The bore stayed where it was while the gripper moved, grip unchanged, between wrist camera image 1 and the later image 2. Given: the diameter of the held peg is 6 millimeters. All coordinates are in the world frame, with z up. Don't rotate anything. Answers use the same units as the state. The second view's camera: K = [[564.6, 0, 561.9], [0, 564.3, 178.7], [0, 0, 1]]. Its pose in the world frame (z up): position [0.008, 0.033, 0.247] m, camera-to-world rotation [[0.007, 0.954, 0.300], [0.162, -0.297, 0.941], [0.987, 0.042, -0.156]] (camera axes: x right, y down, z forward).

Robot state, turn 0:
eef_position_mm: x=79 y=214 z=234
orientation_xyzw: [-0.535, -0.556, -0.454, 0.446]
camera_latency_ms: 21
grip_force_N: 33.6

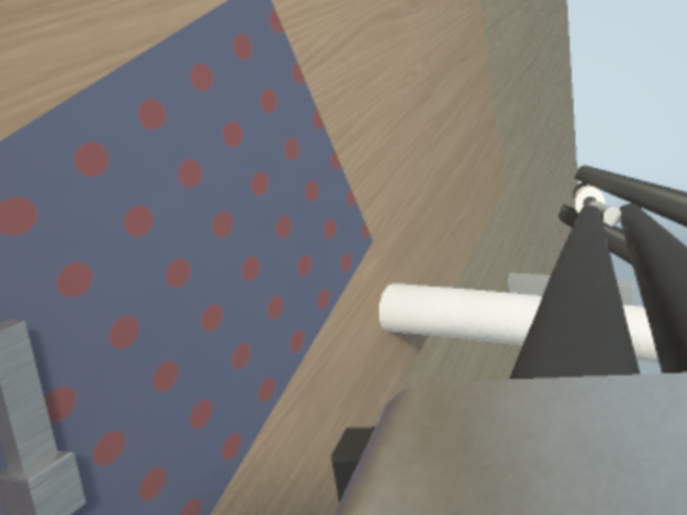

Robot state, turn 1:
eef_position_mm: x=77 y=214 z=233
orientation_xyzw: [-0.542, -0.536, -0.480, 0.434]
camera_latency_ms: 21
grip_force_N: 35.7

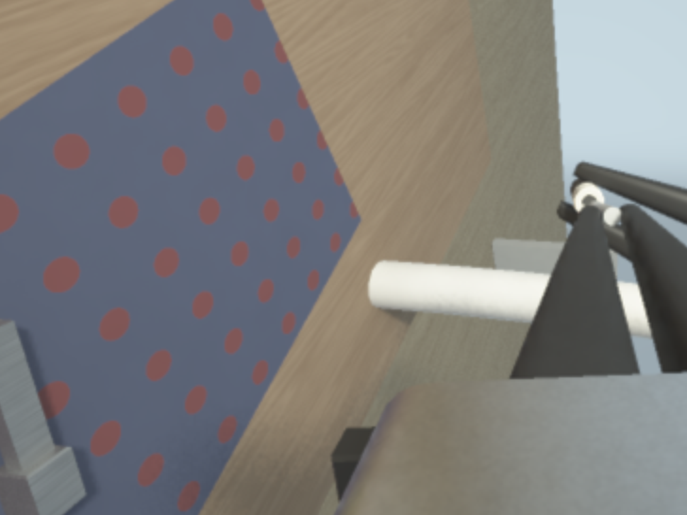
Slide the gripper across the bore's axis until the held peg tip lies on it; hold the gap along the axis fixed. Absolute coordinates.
x=77 y=214 z=232
